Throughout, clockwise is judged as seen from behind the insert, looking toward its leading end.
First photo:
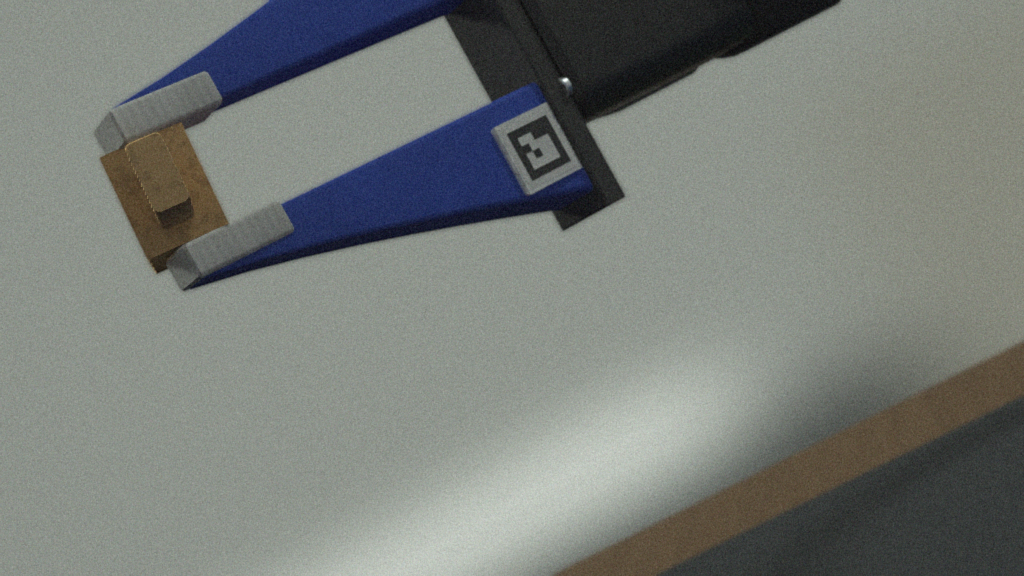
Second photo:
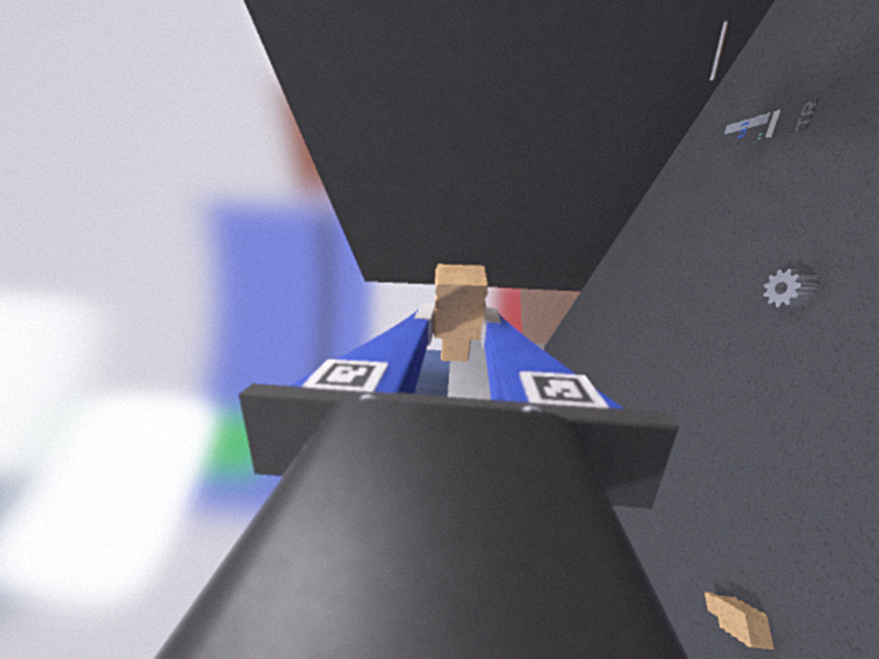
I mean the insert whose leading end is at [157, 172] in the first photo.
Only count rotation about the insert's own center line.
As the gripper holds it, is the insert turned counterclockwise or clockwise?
counterclockwise
